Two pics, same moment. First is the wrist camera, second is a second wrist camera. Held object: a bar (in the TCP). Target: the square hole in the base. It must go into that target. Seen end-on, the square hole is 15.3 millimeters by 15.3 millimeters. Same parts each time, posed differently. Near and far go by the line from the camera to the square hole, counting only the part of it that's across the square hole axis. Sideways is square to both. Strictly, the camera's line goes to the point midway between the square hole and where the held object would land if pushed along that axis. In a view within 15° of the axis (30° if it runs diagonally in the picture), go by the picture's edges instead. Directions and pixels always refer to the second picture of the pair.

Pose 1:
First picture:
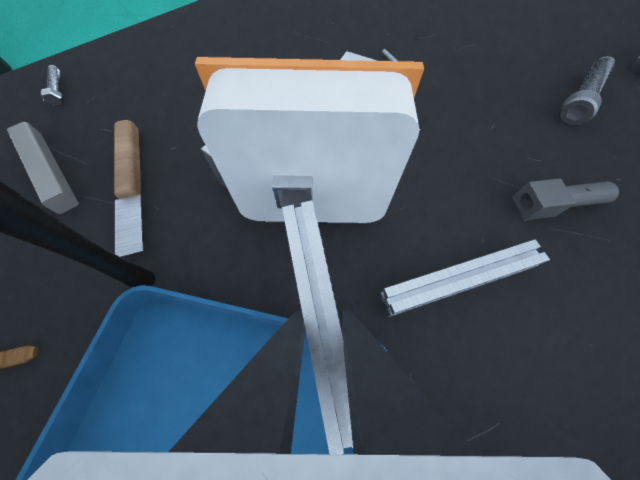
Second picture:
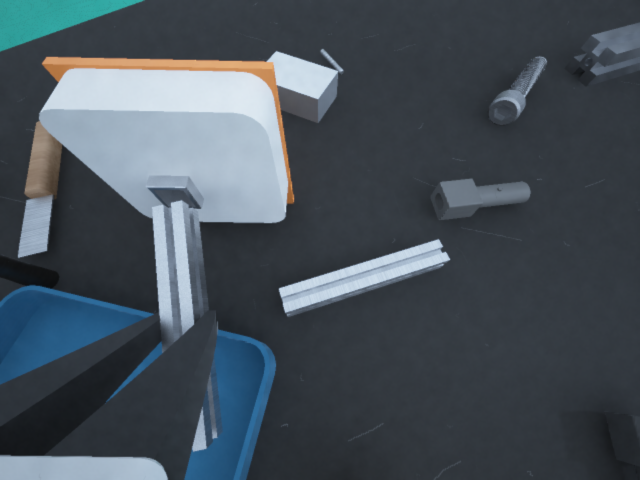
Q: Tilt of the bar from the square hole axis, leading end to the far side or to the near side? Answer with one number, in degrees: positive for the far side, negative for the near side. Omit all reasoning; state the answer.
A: -1.6

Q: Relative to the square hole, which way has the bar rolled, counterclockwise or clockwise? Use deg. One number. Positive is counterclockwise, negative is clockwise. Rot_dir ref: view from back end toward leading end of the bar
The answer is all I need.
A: 5.6

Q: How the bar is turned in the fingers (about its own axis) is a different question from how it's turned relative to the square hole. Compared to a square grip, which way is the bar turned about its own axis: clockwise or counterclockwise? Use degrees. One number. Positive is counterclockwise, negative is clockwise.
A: 3.7

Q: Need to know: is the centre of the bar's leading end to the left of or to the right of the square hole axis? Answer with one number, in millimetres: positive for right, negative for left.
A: 1.7

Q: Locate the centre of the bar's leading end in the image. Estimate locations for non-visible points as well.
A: (176, 209)

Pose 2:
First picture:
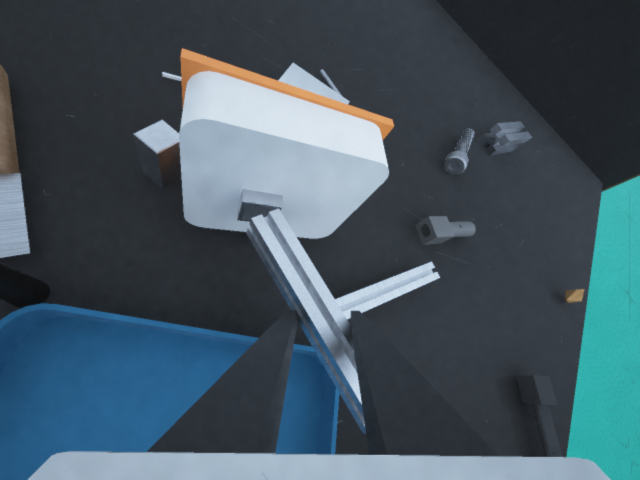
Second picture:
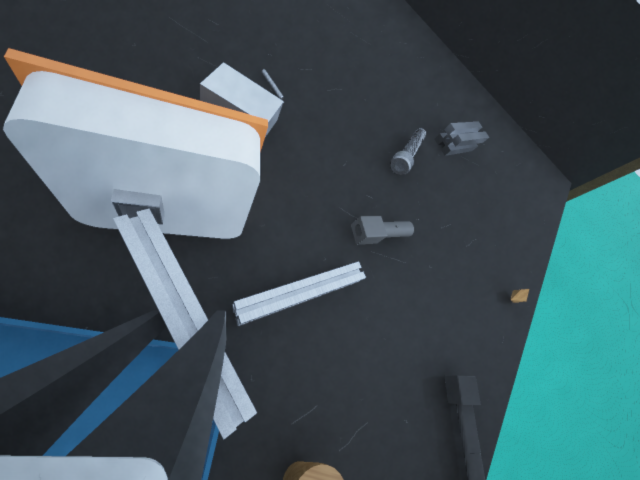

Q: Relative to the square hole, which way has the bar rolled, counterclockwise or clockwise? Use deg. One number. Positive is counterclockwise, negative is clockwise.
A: -0.1

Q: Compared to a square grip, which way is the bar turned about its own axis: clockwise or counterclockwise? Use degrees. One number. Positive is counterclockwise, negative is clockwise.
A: -28.0

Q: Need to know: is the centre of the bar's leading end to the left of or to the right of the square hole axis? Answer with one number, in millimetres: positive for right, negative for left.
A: -1.3

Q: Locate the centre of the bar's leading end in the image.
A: (134, 220)

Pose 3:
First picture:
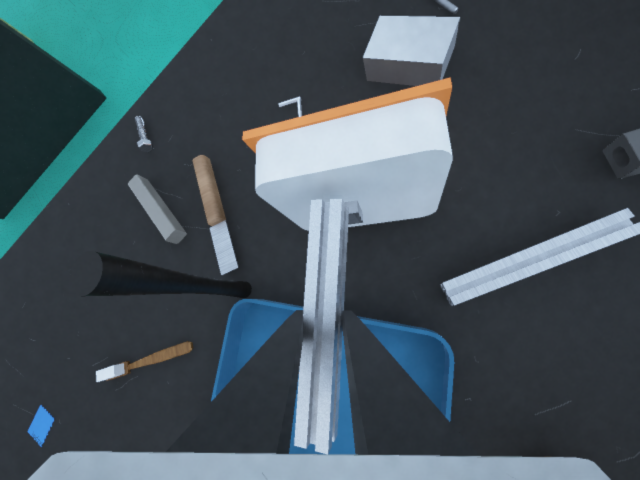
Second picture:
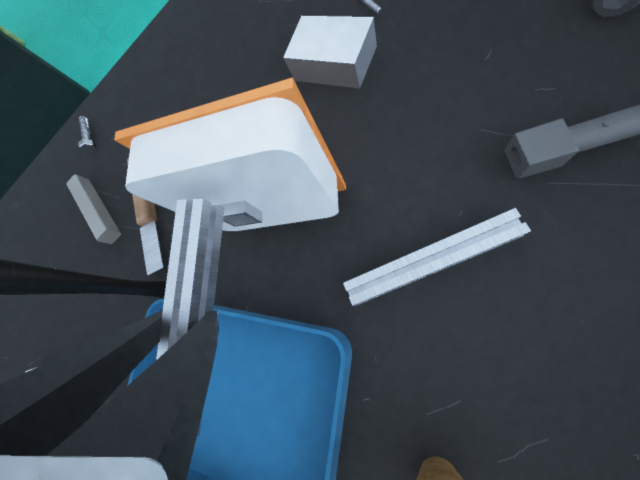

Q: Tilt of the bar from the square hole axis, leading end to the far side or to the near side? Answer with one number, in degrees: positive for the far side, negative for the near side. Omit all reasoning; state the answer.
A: -8.0

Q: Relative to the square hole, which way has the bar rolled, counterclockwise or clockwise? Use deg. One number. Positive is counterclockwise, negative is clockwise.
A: 0.9

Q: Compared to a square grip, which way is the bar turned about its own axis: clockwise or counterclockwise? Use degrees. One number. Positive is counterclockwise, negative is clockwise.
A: 17.7

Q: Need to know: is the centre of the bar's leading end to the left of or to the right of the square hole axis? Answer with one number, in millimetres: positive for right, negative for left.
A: -19.2

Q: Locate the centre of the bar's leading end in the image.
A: (201, 204)

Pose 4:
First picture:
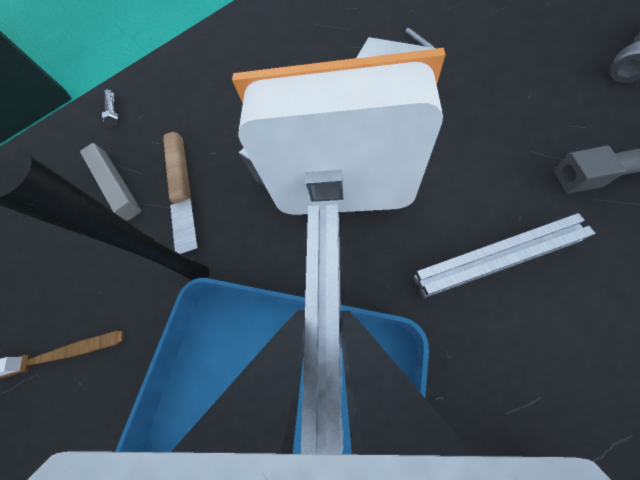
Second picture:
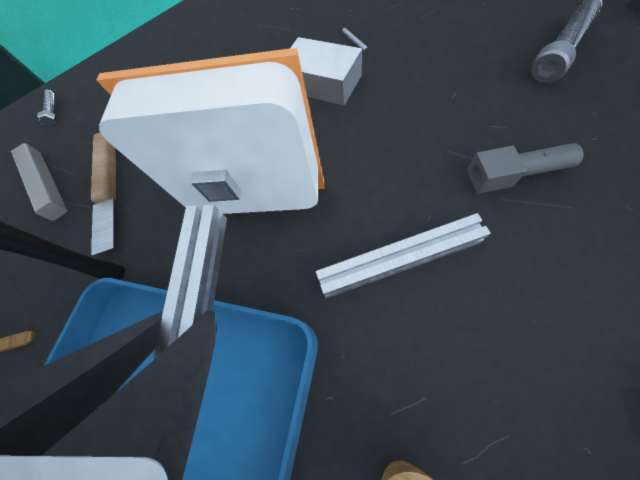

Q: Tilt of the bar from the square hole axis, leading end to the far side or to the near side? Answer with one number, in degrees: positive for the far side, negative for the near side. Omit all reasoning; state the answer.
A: 0.0

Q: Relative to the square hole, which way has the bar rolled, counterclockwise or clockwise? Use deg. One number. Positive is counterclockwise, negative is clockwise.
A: -0.4

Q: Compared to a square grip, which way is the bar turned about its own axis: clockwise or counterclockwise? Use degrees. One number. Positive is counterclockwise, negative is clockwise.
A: 6.7

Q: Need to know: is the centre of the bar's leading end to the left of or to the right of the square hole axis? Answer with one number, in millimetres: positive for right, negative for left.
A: -2.5

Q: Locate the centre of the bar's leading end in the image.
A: (207, 212)

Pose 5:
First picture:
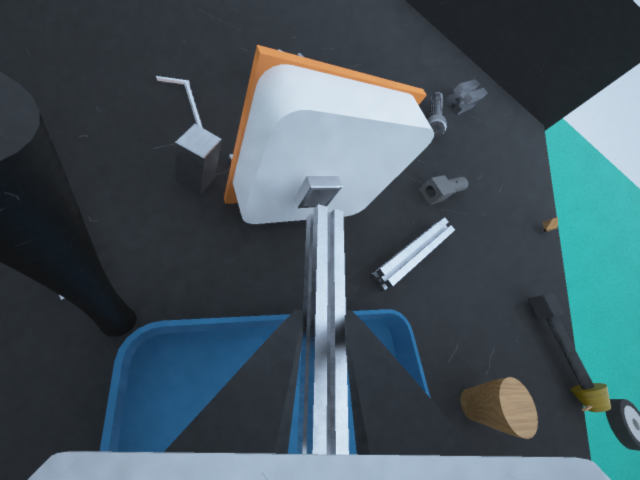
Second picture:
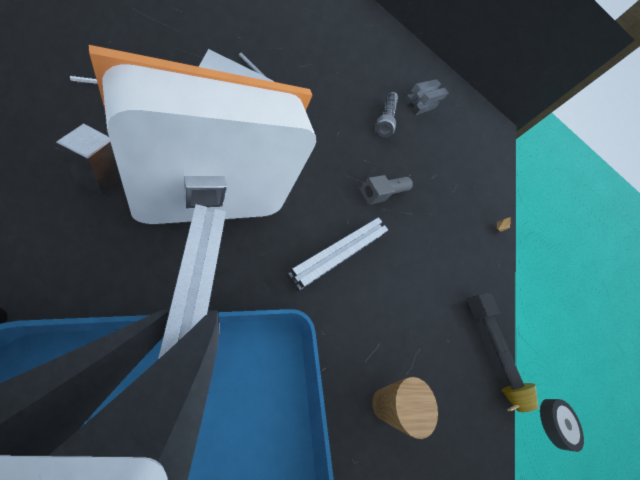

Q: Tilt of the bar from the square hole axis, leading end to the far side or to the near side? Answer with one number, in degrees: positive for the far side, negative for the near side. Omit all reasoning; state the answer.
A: 0.0

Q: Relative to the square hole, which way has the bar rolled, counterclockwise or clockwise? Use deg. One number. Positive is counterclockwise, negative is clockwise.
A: -0.8

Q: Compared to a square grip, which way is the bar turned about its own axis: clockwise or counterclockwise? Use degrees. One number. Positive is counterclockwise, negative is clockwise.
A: -26.4

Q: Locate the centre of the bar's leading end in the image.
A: (209, 214)
